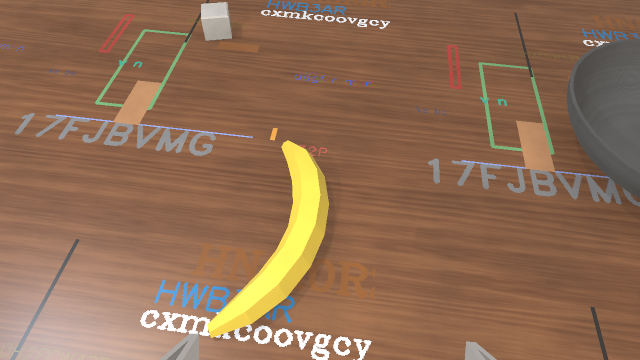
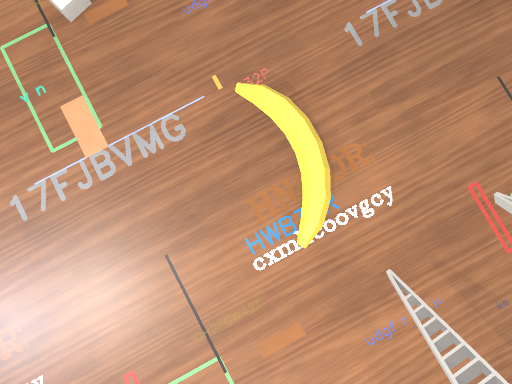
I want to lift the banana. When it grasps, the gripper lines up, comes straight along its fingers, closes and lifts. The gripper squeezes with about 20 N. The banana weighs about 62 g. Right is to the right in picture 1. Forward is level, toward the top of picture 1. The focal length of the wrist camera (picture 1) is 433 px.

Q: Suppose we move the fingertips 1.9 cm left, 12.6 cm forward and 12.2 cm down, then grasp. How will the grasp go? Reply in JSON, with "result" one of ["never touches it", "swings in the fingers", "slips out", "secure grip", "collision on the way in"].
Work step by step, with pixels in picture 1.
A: Open fingertips: (235, 221) and (355, 224)
Their height above the table: 1.0 cm
Way in: clear.
The fingers overlap it by 2.4 cm from their tips.
Width at the pads: 2.8 cm
Once gripped, the pads press on it about 15° from head-on.
Weight: about 62 g
Center of mass: (293, 228)
The pads can hold that.
Answer: {"result": "secure grip"}

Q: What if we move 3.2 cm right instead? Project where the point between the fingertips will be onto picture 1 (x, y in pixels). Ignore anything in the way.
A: (429, 351)

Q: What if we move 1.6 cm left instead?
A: (284, 350)
